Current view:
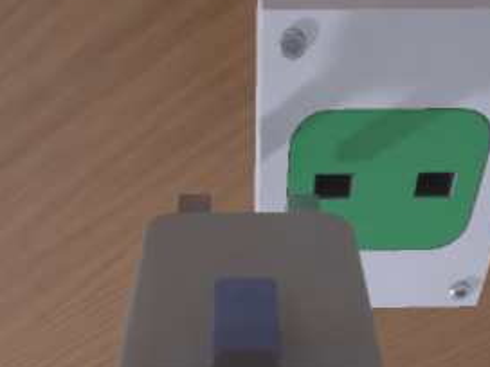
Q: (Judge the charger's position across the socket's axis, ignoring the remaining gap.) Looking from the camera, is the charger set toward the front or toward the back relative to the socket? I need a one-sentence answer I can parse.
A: It is set toward the front.
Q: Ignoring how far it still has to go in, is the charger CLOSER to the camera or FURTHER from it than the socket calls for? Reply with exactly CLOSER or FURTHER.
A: CLOSER
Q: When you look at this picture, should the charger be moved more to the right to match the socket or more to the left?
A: right
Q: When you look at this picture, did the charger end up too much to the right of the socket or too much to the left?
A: left
